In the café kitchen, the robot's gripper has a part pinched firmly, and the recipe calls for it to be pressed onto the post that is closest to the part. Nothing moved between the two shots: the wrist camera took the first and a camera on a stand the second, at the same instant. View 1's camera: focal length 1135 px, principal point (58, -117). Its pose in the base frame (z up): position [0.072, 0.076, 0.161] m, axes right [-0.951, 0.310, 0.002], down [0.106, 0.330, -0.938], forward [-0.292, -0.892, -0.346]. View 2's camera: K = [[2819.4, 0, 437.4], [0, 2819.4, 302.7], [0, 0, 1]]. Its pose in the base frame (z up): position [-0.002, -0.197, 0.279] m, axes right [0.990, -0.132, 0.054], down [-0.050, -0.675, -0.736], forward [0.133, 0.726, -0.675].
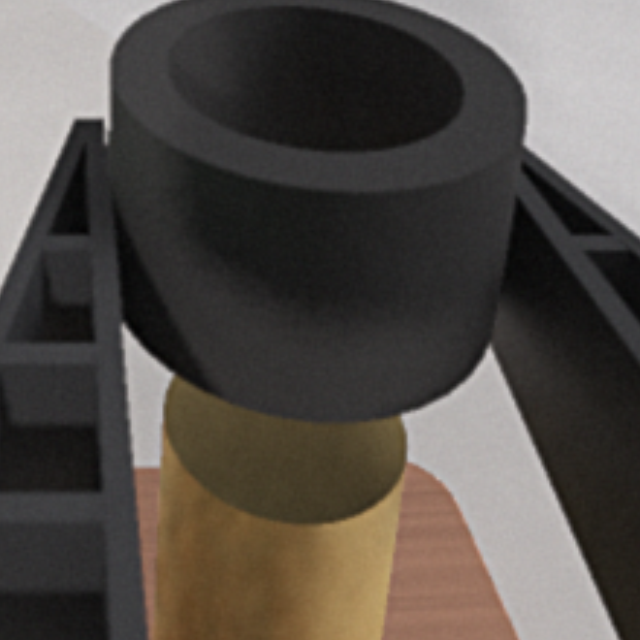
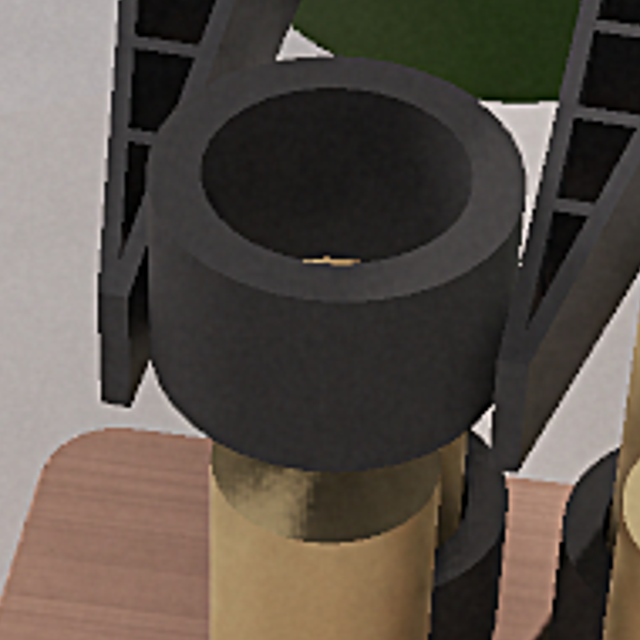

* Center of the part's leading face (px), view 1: (293, 277)
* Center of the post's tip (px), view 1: (283, 420)
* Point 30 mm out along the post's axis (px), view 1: (307, 158)
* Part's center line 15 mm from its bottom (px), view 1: (305, 138)
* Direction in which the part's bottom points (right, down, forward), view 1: [0.00, 0.94, 0.34]
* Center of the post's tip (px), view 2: (326, 458)
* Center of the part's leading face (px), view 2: (330, 344)
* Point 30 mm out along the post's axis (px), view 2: (335, 236)
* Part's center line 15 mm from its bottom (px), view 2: (335, 228)
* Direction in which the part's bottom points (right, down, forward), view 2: [-0.06, 0.73, 0.68]
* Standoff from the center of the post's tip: 16.5 mm
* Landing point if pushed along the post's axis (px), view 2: (325, 463)
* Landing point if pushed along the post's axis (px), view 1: (281, 414)

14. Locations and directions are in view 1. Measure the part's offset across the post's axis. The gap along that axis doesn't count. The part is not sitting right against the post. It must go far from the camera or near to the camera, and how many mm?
Near to the camera, by 0.6 mm.

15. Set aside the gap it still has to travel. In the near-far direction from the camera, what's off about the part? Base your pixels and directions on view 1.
It's too far from the camera.

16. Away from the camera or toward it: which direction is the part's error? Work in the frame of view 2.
Toward the camera.
